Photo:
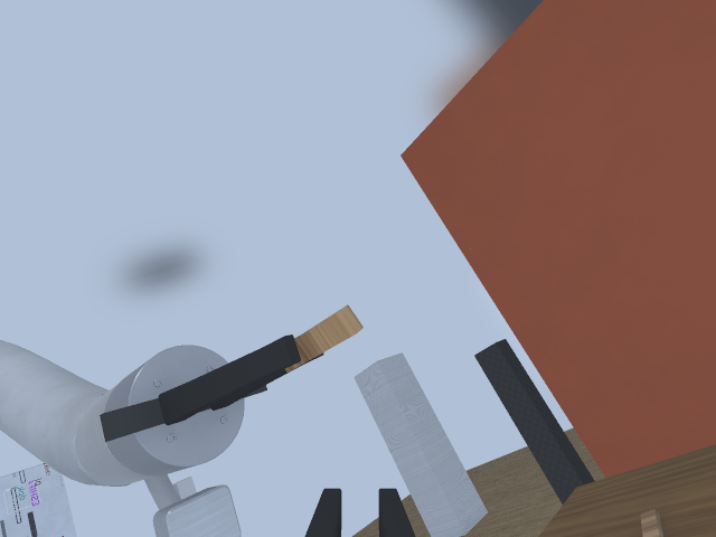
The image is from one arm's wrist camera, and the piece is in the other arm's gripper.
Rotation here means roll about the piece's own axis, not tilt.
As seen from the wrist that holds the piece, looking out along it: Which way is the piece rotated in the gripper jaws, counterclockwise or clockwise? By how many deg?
Clockwise, 18 degrees

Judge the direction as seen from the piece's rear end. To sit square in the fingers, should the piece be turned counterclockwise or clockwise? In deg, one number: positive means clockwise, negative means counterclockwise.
-18

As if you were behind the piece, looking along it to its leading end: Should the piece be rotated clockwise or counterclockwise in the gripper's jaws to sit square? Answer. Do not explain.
Counterclockwise

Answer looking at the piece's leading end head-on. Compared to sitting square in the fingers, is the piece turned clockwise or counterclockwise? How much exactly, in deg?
Counterclockwise, 18 degrees
